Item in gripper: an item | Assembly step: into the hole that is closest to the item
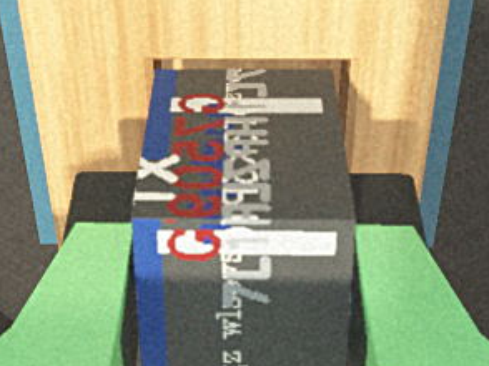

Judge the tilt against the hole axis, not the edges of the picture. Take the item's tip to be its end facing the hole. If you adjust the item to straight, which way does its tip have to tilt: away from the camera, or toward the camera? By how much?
Toward the camera, 8 degrees
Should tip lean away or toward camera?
toward
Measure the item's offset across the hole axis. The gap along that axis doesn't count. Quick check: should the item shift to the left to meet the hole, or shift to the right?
It should shift to the right.
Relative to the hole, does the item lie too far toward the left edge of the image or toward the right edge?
It lies too far toward the left edge.
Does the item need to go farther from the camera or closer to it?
Farther from the camera, by 2.4 mm.
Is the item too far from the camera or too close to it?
Too close to the camera, by 2.4 mm.
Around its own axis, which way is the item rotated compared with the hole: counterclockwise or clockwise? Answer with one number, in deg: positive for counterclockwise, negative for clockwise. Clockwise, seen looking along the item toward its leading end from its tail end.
0
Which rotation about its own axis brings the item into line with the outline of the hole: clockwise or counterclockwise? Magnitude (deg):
0 degrees
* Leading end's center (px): [243, 141]
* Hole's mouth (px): [251, 138]
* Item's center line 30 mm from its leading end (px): [243, 295]
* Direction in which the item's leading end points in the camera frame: [0.04, -0.45, 0.89]
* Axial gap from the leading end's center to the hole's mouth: 3.3 mm
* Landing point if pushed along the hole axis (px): [243, 126]
